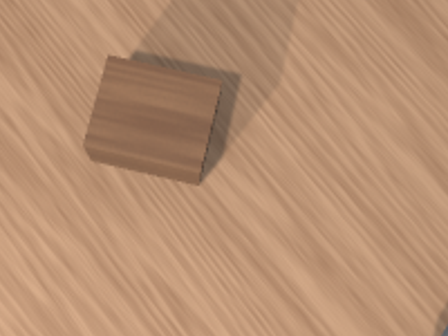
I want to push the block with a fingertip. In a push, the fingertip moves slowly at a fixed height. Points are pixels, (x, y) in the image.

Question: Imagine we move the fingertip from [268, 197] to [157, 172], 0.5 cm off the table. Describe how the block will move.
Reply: It slides, and turns clockwise by about 35° (seen from above).
